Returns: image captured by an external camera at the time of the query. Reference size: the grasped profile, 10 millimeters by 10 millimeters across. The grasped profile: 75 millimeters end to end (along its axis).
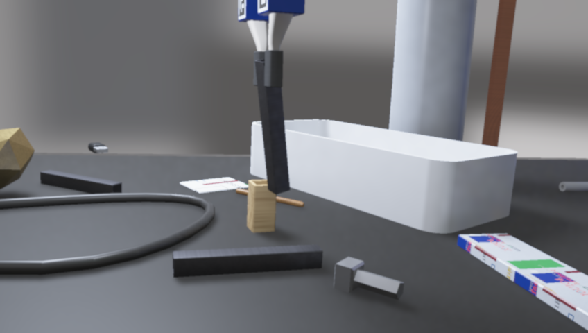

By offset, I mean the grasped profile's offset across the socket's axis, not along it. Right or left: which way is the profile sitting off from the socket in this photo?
right
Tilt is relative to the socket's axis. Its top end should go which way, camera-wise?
Away from the camera.
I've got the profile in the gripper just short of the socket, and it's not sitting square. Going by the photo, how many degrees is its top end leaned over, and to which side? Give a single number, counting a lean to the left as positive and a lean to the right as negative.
7.5°
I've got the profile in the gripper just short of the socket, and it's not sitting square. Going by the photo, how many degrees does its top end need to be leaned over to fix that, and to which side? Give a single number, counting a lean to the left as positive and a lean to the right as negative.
-7.5°
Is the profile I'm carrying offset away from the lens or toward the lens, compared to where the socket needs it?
It's offset toward the lens.
